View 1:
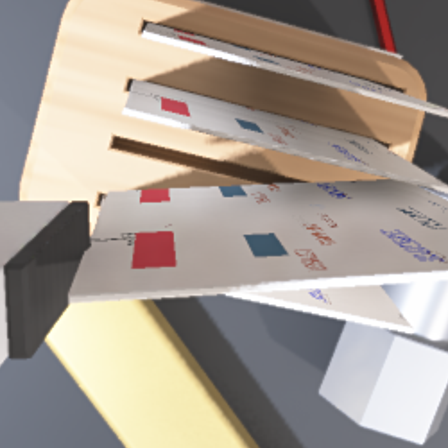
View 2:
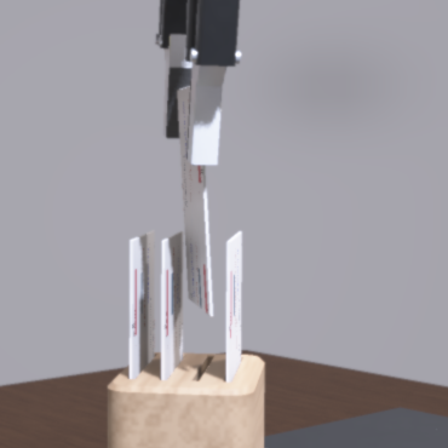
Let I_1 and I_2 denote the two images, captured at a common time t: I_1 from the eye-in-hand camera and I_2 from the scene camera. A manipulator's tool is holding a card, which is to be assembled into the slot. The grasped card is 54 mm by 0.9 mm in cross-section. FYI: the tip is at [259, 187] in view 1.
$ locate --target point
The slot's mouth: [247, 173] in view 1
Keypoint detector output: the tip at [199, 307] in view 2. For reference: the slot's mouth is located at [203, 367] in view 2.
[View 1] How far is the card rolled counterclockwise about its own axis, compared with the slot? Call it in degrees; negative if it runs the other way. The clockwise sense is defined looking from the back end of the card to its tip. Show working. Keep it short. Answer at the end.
Across its tip, its midline runs from [116, 193] to [393, 181]
Matched to the slot, that would run from [120, 154] to [389, 217]
So it's rolled about 16° counterclockwise
Answer: 16

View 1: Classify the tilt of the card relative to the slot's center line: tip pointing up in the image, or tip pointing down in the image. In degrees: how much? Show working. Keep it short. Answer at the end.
Tip at [259, 187]
50 mm back along its center line: [294, 228]
If it were straight, that would be at [294, 249]
The difference has a component of 20.4 px up in the image
At about 7.13 px/mm, that's 20.4 / 7.13 = 2.9 mm
Its back end leans asin(2.9 / 50) = 3° that way, so its tip points down in the image
Answer: 3° down

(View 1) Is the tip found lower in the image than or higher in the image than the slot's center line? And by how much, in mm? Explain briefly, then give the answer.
Tip at [259, 187], slot at [247, 173]
Gap along the axis ≈ 23.8 mm
Pushed straight in, it lands at [248, 167]
Its miss has a component of 6.5 px up in the image
Scale that way ≈ 4.76 px/mm
Offset = 6.5 / 4.76 = 1.4 mm
Answer: 1.4 mm higher
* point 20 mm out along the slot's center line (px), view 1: [256, 190]
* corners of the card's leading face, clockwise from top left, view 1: [116, 190], [393, 178], [393, 183], [116, 195]
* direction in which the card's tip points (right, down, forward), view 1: [-0.21, -0.06, 0.98]
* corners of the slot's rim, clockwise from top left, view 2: [207, 355], [214, 355], [198, 380], [191, 380]
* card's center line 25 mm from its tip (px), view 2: [196, 243]
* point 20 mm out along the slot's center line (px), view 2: [203, 316]
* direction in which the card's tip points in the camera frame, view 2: [0.06, 1.00, 0.06]
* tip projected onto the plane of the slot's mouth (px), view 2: [199, 367]

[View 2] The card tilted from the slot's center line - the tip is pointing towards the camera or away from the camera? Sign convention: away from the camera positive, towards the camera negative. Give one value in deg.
0
